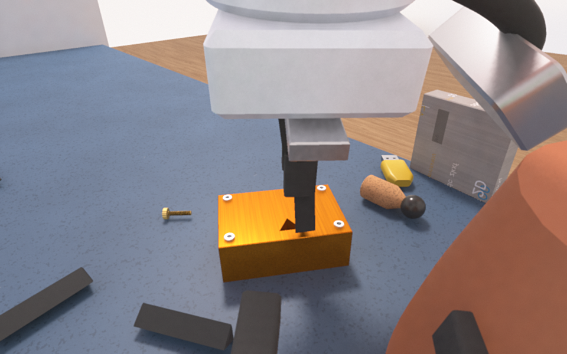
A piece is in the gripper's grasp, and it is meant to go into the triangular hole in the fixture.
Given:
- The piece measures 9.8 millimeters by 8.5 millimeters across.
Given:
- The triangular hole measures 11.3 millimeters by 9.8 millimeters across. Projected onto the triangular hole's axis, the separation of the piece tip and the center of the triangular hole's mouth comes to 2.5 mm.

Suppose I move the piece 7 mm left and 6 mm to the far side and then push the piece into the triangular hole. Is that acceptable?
No. Tilt the piece's top 2° right and 9° to the near side, pivoting on its lower end. Then make that move, and slide it straight in.
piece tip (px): (304, 229)
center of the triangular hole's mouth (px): (289, 225)
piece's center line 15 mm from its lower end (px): (303, 201)
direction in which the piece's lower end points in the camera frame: [0.04, 0.93, 0.37]
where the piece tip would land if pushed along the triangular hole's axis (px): (304, 233)
